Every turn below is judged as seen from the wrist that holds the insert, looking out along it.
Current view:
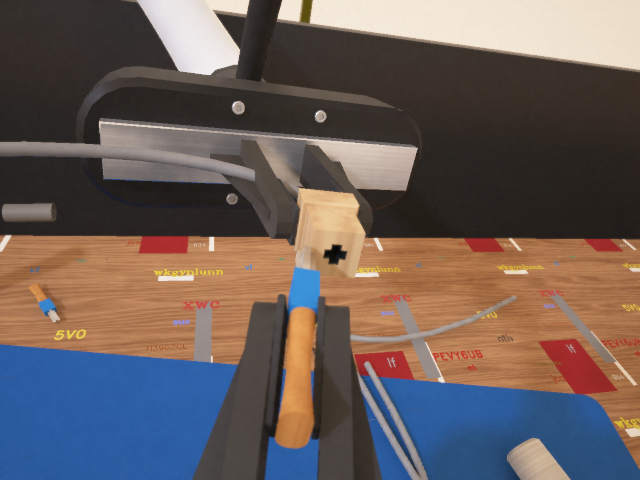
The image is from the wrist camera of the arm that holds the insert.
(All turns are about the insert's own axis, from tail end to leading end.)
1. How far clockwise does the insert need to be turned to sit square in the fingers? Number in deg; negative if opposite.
-9
